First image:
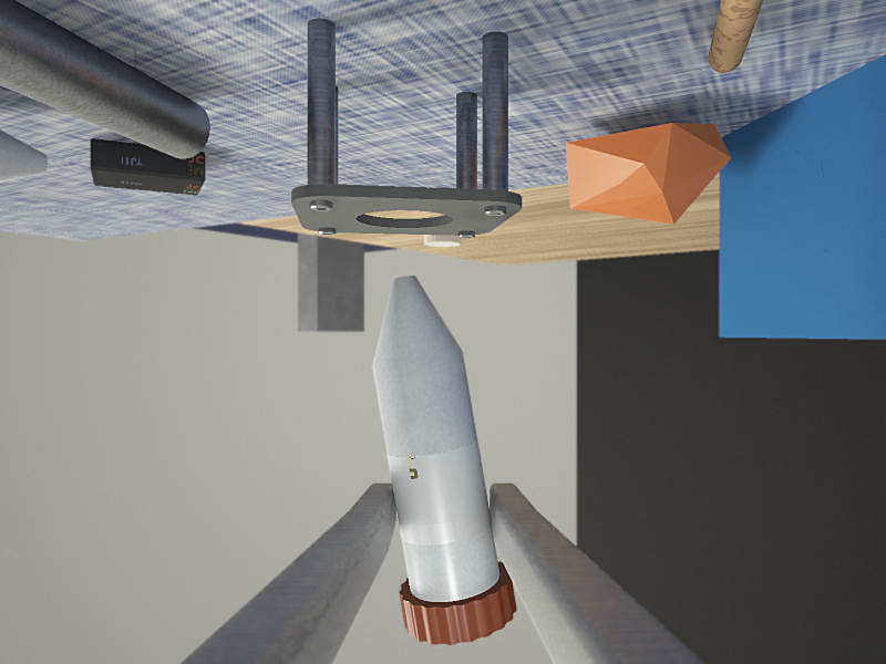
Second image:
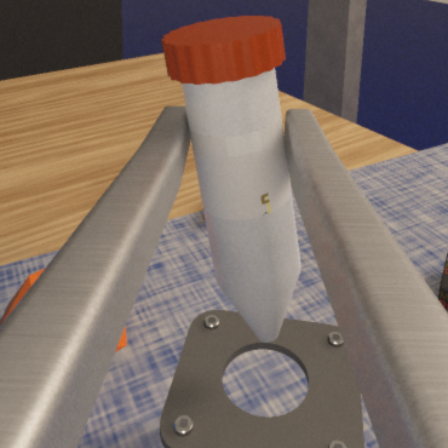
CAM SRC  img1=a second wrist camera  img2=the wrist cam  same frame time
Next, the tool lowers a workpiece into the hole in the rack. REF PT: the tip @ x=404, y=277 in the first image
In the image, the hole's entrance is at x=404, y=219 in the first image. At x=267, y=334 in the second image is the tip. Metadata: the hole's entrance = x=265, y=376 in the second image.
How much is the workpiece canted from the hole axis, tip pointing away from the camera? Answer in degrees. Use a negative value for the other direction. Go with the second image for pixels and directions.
0
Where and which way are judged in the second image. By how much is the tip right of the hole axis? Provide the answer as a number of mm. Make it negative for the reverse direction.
+0.2
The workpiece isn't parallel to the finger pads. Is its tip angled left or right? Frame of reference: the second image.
right
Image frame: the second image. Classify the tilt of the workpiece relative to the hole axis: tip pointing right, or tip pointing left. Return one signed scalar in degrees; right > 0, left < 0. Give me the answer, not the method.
+10
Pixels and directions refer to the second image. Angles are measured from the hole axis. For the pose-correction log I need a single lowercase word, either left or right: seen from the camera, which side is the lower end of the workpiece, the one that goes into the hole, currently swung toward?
right
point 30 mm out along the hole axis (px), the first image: x=404, y=362
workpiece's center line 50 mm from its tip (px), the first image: x=443, y=509
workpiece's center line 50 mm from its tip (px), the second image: x=237, y=133
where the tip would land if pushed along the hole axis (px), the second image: x=266, y=377
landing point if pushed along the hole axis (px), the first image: x=404, y=219
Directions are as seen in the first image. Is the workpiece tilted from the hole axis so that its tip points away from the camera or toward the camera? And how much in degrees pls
toward, 1 deg
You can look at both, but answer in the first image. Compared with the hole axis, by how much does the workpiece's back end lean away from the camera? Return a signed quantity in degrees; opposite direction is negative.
+1
